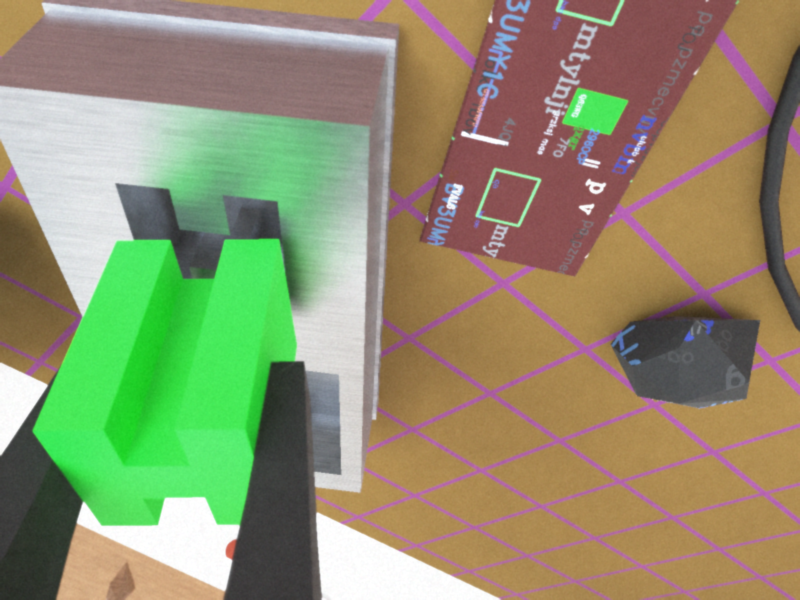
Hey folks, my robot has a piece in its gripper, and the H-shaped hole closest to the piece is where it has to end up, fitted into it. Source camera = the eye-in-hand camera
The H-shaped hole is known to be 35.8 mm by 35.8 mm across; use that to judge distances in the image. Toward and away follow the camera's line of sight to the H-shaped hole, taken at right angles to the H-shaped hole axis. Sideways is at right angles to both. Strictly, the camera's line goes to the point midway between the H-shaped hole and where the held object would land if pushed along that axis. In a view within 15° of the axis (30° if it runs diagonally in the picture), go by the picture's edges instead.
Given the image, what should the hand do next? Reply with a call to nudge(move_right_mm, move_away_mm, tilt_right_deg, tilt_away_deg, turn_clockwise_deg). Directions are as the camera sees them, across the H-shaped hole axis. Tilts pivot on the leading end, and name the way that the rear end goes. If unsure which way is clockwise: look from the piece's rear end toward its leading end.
nudge(-5.1, -6.7, -5, 5, 3)

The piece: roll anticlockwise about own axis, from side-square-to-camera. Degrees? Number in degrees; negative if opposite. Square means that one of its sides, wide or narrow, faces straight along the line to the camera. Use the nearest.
+21.0

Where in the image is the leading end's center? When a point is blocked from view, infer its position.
[214, 296]

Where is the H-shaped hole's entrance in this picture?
[208, 251]

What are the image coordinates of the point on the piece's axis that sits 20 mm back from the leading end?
[197, 362]

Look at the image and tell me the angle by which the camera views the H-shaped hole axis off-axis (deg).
48.6

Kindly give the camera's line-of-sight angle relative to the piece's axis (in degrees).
47.5

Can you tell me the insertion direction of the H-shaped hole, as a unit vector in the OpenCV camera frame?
[0.11, -0.74, 0.67]

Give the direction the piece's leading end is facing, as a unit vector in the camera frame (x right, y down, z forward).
[-0.01, -0.72, 0.70]

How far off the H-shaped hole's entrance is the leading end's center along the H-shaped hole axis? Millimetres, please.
6.9 mm

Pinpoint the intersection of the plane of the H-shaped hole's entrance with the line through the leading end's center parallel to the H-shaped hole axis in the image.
[222, 276]

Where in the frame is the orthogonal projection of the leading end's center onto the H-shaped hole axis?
[200, 272]
